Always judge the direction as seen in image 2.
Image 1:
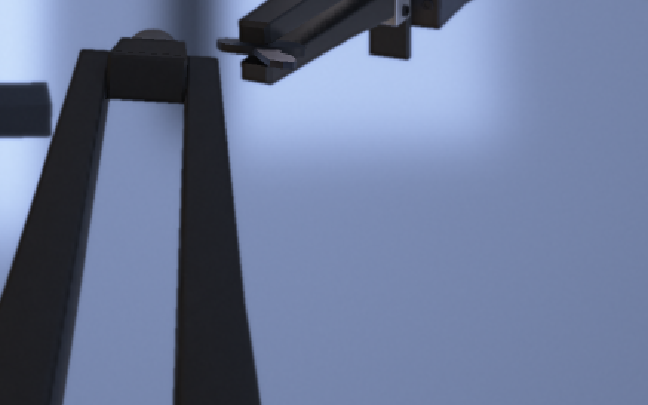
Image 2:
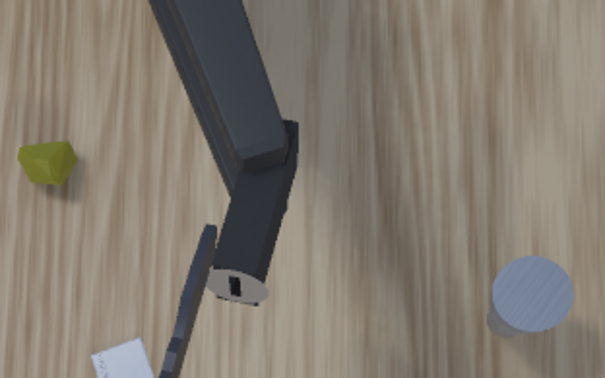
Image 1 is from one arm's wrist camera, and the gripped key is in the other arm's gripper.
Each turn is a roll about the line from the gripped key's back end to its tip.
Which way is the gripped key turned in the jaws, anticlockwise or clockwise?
Anticlockwise
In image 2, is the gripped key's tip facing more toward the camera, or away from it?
Away
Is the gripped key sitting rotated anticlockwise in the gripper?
Yes
